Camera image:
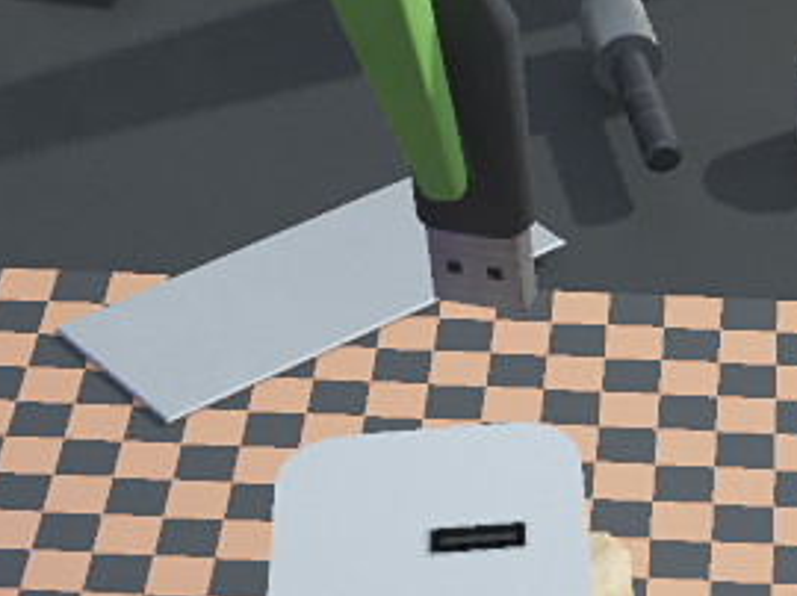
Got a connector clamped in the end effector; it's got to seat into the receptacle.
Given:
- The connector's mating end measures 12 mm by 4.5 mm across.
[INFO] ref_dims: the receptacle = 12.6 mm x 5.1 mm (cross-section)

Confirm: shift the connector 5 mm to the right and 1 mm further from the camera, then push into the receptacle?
No. That move goes the wrong way. Roll the connector 22° anticlockwise, as seen from its tail end. Shift the connector 5 mm to the left and 1 mm further from the camera. Then slide it straight in.
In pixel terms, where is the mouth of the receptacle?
[477, 538]
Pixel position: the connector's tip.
[485, 297]
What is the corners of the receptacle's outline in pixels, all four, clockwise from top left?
[428, 529], [525, 522], [526, 546], [428, 554]
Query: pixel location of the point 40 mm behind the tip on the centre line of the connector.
[453, 18]
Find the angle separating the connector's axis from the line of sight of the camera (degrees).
54°
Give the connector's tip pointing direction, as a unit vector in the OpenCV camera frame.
[0.08, 0.77, 0.63]
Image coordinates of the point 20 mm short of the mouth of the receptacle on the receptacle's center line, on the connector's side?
[462, 414]
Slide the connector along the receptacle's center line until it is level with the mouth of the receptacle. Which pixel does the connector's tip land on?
[513, 537]
